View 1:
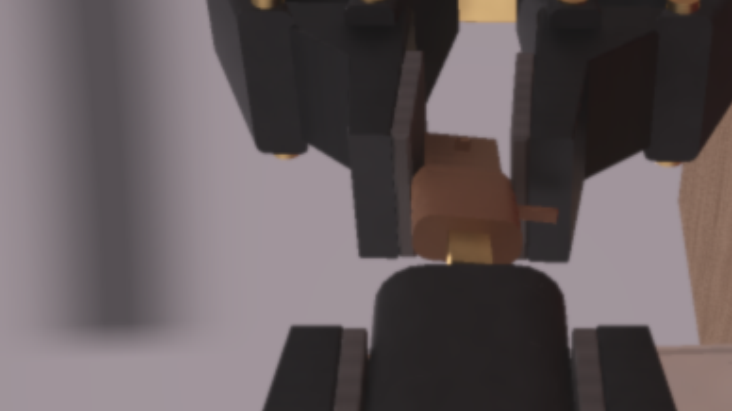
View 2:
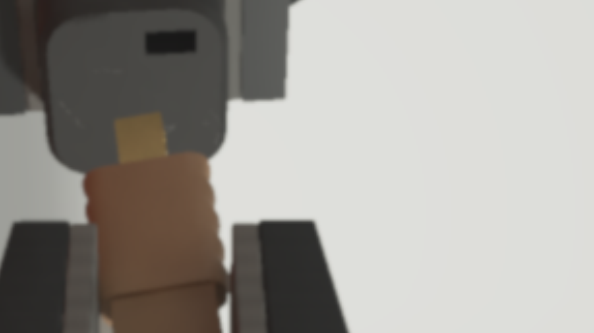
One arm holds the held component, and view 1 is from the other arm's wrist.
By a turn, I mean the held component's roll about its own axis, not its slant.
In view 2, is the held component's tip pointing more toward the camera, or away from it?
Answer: Away

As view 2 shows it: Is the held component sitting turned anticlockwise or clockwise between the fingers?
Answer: Anticlockwise

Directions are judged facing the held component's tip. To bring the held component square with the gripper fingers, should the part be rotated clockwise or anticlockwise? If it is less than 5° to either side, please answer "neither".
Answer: Anticlockwise
